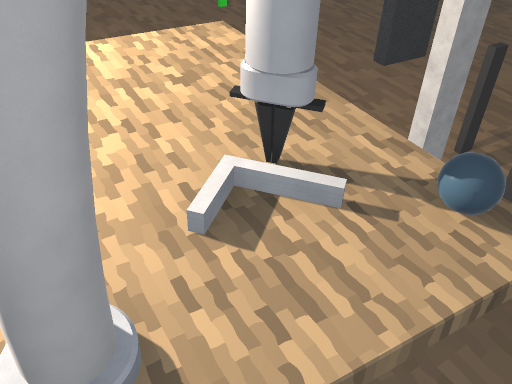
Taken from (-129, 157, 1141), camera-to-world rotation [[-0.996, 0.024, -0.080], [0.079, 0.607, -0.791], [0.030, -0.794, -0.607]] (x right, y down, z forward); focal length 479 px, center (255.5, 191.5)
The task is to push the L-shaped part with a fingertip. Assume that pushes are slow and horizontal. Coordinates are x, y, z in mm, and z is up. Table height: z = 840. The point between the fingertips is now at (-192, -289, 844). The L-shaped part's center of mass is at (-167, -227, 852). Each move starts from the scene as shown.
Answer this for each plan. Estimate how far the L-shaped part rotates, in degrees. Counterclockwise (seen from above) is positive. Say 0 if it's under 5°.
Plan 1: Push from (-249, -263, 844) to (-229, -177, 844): -33
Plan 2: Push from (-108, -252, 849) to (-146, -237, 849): 0
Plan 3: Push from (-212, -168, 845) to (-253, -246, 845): 27
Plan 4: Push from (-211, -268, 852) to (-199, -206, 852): -29
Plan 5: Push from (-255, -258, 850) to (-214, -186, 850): -34
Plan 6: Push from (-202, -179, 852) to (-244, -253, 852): 30
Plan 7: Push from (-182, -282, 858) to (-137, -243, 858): 18
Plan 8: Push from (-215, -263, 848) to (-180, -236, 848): 0
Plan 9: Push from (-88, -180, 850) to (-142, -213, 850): 13
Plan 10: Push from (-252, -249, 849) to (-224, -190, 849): -28
